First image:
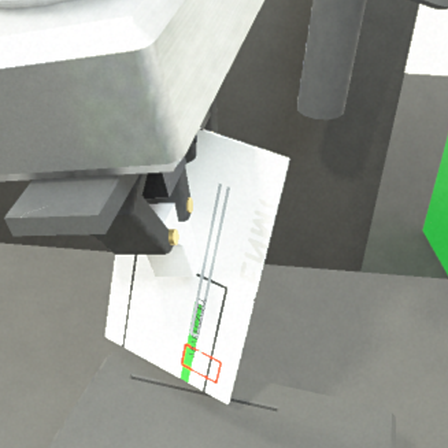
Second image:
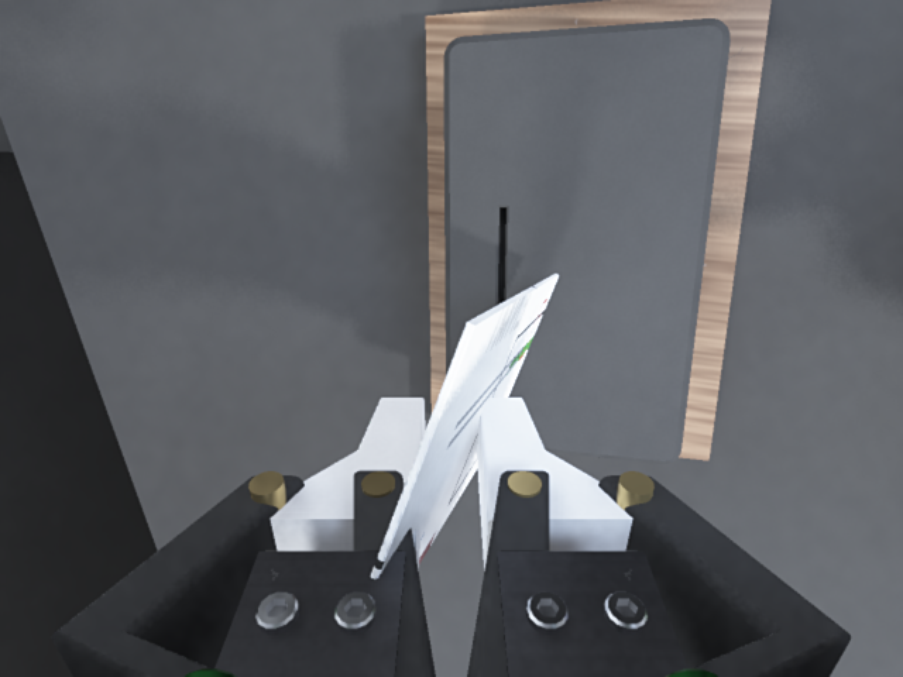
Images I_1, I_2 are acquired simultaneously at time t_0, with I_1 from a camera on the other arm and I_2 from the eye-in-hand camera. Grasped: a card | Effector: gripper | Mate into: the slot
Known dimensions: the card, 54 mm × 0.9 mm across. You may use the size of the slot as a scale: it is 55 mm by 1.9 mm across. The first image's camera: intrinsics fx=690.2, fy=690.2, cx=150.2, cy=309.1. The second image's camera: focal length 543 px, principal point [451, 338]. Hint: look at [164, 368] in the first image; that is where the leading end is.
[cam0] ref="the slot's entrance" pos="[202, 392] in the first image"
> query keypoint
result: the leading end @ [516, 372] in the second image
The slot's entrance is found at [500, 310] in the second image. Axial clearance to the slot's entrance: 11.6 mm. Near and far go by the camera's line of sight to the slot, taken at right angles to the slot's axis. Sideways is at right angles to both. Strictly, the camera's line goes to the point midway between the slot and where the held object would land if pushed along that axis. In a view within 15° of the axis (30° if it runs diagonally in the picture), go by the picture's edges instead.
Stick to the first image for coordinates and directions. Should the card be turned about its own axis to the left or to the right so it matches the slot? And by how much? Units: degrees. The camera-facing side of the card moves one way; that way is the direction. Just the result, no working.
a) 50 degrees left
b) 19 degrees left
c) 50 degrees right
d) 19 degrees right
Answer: d
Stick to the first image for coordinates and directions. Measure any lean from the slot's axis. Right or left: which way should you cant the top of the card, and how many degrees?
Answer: Left, 6 degrees
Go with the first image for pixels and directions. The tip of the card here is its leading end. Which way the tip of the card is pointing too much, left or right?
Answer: It points too much to the left.
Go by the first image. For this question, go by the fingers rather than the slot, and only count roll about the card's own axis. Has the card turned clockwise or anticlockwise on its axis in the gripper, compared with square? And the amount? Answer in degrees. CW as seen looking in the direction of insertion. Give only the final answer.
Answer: clockwise, 21 degrees
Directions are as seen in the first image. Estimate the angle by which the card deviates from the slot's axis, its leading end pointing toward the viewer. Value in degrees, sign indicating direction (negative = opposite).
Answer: 1
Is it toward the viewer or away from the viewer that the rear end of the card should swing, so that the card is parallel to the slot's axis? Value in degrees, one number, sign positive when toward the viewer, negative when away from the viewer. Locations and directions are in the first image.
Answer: 1
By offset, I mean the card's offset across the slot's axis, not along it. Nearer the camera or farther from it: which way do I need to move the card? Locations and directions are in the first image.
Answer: Farther from it.
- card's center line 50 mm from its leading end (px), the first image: [186, 241]
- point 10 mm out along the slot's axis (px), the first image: [204, 370]
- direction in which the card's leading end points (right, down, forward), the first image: [-0.14, 0.85, 0.51]
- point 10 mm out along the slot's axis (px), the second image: [494, 318]
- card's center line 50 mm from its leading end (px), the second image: [467, 438]
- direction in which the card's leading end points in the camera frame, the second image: [0.28, -0.17, 0.95]
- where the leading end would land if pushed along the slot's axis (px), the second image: [522, 358]
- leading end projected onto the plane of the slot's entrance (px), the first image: [162, 394]
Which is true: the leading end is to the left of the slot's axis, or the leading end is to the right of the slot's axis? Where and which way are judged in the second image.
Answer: right
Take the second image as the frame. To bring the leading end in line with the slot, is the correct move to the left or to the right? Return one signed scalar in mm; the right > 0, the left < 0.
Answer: -12
